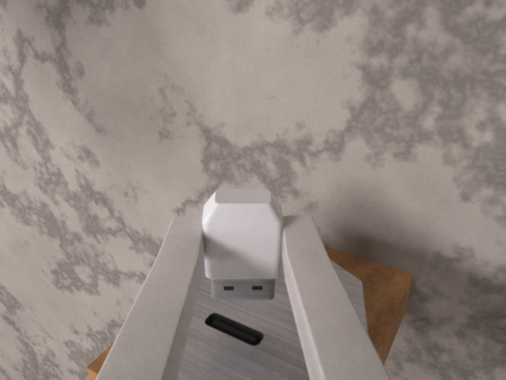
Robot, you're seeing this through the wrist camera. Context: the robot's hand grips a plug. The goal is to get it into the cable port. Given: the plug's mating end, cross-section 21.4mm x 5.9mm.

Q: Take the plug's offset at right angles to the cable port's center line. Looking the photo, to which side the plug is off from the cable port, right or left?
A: Right
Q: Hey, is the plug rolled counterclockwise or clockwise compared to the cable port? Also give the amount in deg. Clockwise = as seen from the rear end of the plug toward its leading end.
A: counterclockwise, 31°
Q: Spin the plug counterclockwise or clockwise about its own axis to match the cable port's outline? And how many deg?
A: clockwise, 31°
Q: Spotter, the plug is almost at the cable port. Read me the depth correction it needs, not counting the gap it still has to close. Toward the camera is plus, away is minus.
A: +4.3 mm
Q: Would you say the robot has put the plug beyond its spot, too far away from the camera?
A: Yes
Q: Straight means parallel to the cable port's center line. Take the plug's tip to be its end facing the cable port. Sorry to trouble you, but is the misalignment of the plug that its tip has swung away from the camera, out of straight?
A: Yes
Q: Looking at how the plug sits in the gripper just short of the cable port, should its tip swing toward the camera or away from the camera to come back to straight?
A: Its tip should swing 2° toward the camera.
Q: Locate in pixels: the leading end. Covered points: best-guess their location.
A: (243, 294)
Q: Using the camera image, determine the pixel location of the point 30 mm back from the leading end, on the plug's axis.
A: (242, 223)
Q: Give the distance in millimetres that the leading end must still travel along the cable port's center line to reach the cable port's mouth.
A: 11.6 mm
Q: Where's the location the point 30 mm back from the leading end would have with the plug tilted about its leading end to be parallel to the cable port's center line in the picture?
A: (240, 221)
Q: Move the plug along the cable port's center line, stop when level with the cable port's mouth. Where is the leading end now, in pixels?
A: (243, 319)
